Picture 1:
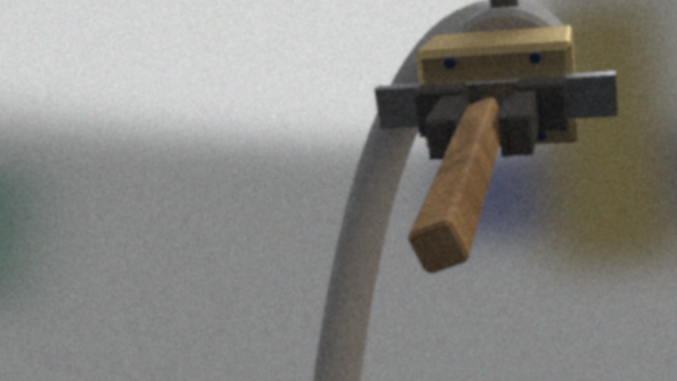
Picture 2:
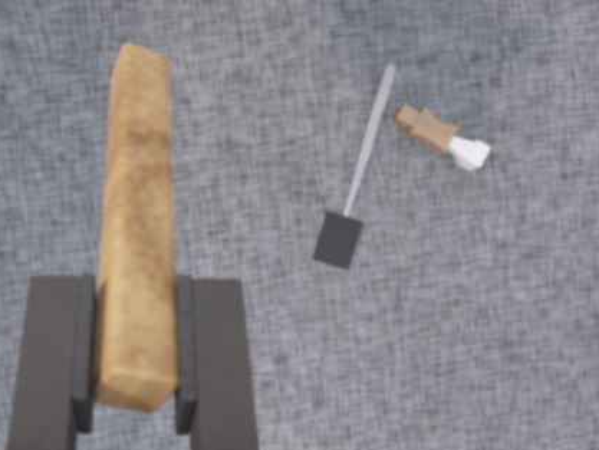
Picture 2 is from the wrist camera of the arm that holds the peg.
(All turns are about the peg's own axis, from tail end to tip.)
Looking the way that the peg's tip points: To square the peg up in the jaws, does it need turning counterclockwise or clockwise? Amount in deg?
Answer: counterclockwise, 19°
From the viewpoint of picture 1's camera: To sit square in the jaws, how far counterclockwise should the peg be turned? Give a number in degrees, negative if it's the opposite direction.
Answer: -19
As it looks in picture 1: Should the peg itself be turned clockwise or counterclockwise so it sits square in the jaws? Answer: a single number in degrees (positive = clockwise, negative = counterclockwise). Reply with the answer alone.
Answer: +19
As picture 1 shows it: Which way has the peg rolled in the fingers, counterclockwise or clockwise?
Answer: counterclockwise
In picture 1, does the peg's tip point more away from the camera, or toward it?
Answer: toward
